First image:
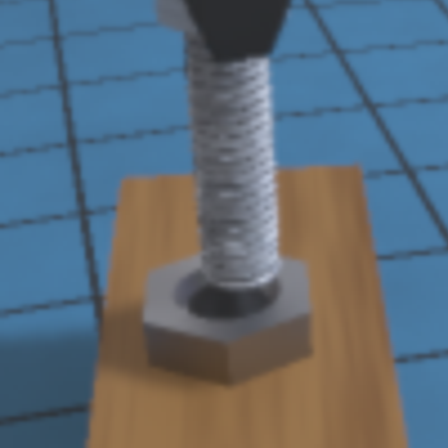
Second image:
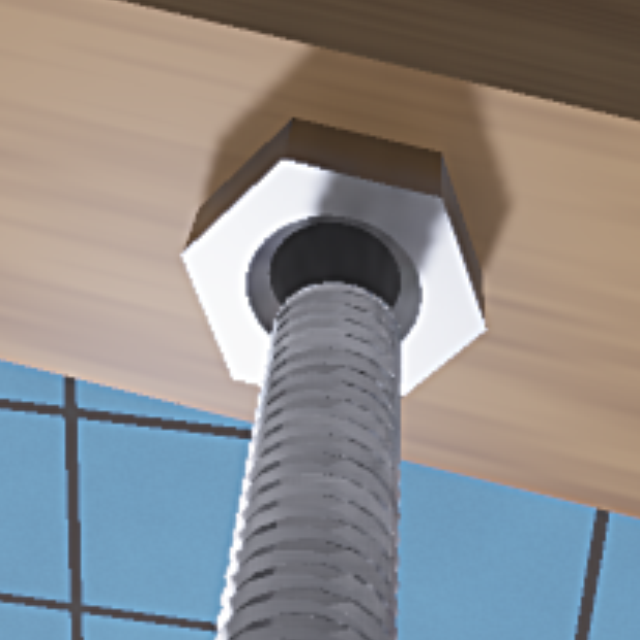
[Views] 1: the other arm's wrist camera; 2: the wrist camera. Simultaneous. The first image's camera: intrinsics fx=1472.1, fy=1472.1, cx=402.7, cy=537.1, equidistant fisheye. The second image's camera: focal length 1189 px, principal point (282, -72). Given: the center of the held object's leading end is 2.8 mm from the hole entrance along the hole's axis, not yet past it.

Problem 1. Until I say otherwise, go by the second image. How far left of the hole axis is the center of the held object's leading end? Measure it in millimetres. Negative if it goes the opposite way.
-1
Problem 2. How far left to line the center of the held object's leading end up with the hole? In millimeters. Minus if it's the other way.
1
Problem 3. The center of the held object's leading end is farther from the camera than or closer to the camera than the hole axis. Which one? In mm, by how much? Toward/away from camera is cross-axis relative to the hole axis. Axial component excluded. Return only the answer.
2 mm farther
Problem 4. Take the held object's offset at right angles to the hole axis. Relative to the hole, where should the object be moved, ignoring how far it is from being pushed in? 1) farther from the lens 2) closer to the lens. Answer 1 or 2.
2
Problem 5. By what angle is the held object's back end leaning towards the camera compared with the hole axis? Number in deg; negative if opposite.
0
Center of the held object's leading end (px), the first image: (240, 270)
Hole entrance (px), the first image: (226, 290)
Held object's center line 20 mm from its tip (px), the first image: (232, 150)
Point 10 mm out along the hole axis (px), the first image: (222, 233)
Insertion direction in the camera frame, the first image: [0.00, 0.75, 0.66]
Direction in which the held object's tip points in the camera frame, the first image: [0.00, 0.76, 0.65]
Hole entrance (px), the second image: (332, 291)
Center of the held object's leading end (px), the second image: (336, 334)
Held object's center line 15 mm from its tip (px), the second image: (324, 458)
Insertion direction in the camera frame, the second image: [0.12, -0.33, 0.93]
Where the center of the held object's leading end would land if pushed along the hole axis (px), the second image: (339, 314)
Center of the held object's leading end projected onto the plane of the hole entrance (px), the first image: (241, 286)
